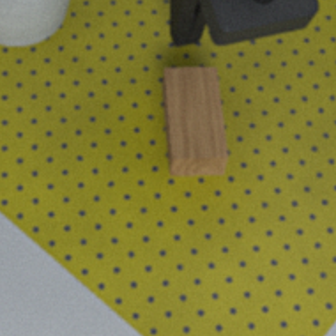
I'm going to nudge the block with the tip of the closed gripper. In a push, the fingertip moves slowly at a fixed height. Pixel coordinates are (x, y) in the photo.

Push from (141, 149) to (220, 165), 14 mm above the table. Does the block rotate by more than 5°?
Yes.
